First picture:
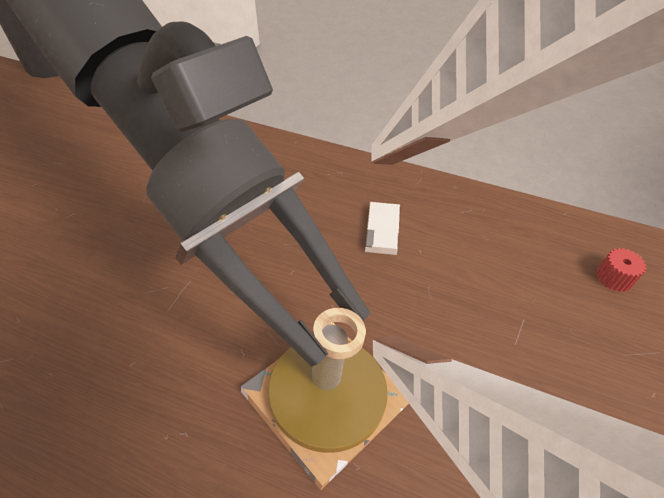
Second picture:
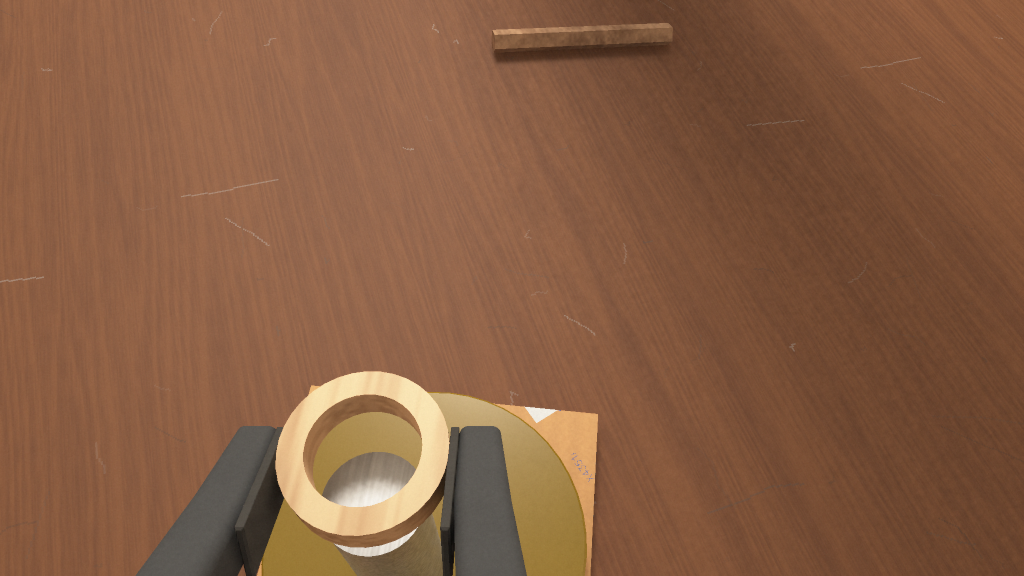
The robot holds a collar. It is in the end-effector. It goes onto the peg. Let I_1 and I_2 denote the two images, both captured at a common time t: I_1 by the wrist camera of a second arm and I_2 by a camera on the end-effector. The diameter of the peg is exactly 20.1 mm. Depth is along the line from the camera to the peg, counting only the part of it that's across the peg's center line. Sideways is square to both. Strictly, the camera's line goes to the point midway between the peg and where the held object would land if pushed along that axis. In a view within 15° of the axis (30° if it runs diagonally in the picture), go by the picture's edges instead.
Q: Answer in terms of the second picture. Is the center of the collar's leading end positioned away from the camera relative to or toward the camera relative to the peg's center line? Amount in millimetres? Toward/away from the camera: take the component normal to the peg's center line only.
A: Away, 4 mm
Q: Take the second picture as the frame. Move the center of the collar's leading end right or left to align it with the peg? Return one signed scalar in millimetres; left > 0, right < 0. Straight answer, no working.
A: 2
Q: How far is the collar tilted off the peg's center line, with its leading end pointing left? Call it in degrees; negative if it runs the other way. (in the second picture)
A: 0
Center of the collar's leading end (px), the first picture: (338, 336)
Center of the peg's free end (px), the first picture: (331, 338)
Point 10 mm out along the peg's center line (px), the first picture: (332, 329)
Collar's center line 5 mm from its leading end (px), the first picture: (339, 331)
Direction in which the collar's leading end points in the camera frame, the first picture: [-0.08, 0.68, 0.73]
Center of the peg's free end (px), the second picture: (373, 502)
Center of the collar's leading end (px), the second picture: (369, 464)
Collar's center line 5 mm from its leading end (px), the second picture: (365, 454)
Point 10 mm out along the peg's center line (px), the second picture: (364, 484)
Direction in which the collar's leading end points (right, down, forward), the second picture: [0.00, 0.55, 0.83]
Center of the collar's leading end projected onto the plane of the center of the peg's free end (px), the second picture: (375, 477)
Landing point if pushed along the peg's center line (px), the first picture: (337, 343)
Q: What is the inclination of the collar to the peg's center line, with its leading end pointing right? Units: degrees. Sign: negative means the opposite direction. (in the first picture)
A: 0
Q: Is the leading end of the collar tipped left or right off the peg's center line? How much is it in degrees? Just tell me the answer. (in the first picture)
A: 0°
